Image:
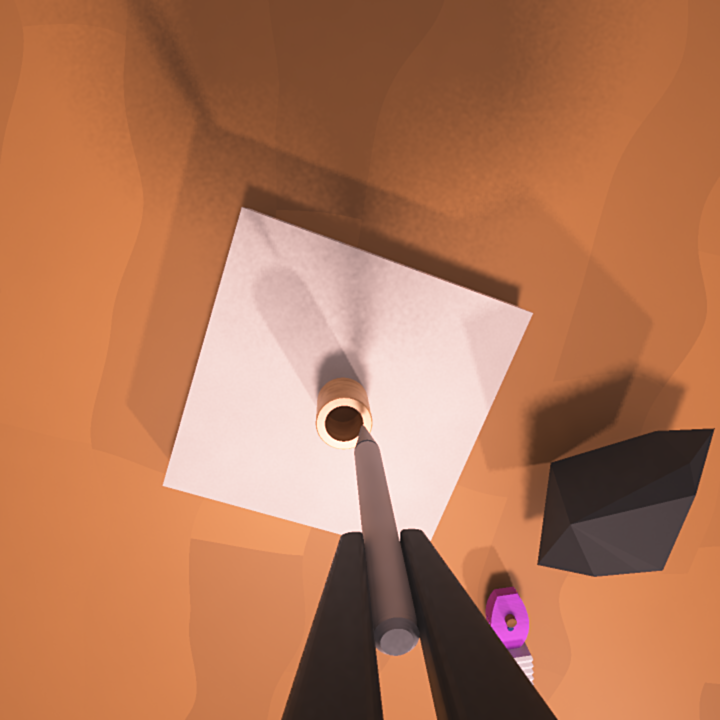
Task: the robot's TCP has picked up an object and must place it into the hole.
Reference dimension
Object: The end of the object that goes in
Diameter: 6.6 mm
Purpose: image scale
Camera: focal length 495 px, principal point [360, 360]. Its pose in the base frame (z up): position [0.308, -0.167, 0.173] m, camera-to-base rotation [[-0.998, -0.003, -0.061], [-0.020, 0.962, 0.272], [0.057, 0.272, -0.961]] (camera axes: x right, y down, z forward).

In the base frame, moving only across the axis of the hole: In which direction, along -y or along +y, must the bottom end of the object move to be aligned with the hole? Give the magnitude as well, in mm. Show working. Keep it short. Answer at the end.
Move right ≈ -5.4 mm, along [-0.99, -0.12, 0.00]
Move to the far side ≈ 0.4 mm, along [-0.12, 0.99, 0.00]
y: -5.4 × -0.12 + 0.4 × 0.99 = 1.0 mm
=> 1.0 mm +y
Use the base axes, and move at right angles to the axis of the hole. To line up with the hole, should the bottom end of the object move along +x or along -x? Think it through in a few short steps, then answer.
Move right ≈ -5.4 mm, along [-0.99, -0.12, 0.00]
Move to the far side ≈ 0.4 mm, along [-0.12, 0.99, 0.00]
x: -5.4 × -0.99 + 0.4 × -0.12 = 5.3 mm
=> +x
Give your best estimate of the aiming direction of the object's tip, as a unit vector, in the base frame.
[0.00, 0.00, -1.00]
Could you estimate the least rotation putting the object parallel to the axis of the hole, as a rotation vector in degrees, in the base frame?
[0, 0, 0]
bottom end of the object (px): [363, 427]
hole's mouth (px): [344, 423]
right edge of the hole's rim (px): [363, 421]
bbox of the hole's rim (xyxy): [324, 405, 363, 441]
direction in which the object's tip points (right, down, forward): [-0.06, -0.27, 0.96]
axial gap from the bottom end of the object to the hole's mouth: 5.2 mm
